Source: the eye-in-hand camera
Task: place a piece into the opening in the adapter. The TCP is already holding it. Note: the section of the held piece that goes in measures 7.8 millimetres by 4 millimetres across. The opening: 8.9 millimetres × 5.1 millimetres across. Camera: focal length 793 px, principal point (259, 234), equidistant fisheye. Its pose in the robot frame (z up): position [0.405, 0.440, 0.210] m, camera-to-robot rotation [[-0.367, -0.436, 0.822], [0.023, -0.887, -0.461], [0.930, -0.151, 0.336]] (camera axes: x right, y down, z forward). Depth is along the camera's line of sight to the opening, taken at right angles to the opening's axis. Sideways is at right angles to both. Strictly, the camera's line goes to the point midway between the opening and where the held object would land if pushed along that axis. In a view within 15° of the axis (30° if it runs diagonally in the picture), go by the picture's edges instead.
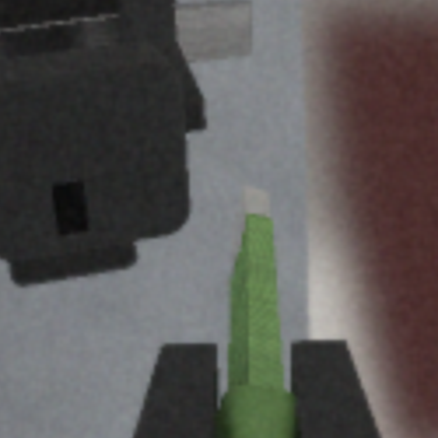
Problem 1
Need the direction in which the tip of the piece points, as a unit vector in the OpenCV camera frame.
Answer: [-0.02, -0.49, 0.87]
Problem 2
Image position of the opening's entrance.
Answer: (70, 208)
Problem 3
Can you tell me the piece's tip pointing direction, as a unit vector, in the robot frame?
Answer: [0.94, 0.03, 0.35]
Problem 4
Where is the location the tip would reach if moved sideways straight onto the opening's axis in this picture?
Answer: (77, 235)
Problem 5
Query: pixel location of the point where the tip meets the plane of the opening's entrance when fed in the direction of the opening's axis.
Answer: (232, 185)
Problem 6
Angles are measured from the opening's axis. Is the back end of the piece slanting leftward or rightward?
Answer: It slants leftward.
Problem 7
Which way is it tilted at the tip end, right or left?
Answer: right
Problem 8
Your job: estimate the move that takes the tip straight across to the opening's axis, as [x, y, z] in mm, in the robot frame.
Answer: [1.5, -0.7, -26.8]
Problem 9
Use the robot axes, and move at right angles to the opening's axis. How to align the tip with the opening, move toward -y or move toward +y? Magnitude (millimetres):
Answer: -y, 0.7 mm
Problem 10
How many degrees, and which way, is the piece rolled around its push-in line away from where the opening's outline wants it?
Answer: 14.5° clockwise.
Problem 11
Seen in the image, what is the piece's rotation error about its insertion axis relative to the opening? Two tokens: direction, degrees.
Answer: clockwise 14.5
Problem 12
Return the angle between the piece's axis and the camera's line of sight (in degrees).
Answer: 27.3°
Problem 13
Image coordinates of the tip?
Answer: (249, 209)
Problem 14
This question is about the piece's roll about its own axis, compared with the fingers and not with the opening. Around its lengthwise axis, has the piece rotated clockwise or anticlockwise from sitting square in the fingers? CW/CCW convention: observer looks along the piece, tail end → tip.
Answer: clockwise
